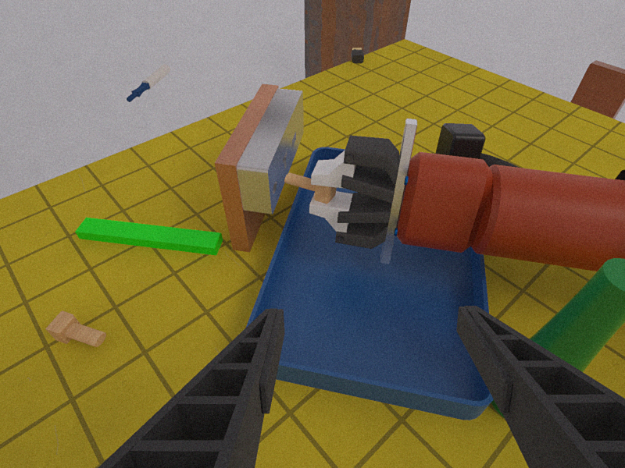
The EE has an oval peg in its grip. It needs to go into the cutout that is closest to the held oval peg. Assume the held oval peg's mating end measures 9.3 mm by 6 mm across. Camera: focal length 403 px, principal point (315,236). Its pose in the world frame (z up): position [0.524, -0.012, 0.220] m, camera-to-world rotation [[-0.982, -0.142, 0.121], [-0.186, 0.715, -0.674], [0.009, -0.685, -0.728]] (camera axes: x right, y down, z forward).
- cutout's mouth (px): (274,187)
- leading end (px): (287,177)
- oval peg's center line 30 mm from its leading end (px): (331,190)
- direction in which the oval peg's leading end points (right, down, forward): [-0.92, -0.29, 0.26]
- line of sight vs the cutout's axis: 76.5°
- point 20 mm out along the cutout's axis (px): (305,191)
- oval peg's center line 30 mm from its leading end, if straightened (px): (334,183)
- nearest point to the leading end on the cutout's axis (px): (286,189)
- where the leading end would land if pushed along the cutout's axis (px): (275,176)
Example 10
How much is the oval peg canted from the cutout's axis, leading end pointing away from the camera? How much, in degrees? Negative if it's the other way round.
9.6
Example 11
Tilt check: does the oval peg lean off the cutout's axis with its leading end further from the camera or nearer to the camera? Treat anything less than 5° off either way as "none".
further
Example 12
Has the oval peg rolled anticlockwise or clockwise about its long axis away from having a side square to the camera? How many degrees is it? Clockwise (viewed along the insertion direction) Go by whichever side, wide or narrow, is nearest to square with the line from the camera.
Hard to tell from this view: somewhere between 8.0° anticlockwise and 39.0° anticlockwise. I'd look again from closer, or from another side.
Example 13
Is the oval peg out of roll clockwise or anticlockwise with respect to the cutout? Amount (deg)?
Unclear from this view: probably between 41.0° clockwise and 9.0° clockwise. A closer look or another angle would help.
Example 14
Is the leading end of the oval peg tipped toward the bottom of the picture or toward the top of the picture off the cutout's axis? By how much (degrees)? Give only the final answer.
up, 7.9°
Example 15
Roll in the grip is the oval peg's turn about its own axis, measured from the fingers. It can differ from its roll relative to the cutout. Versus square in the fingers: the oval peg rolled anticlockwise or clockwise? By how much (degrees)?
Can't tell exactly from this view: probably between 27.0° clockwise and 4.0° anticlockwise. A closer look or another angle would help.
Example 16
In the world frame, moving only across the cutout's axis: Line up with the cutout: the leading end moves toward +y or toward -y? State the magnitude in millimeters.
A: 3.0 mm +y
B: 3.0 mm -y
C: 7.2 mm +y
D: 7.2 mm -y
A
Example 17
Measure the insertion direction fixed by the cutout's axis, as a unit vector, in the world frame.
[1.00, 0.00, 0.00]
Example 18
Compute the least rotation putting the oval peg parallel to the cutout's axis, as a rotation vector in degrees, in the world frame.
[0, 0, 12]
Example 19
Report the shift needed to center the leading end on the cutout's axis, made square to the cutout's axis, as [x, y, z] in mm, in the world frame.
[0.0, 3.0, -6.7]
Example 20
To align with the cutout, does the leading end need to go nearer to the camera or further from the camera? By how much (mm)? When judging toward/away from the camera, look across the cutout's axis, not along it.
Unclear from this view: probably between 8.0 mm nearer and 4.0 mm further. I'd look again from closer, or from another side.
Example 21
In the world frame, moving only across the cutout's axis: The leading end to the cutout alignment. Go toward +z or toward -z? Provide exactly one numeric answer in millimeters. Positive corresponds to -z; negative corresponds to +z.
6.7
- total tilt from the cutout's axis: 12.4°
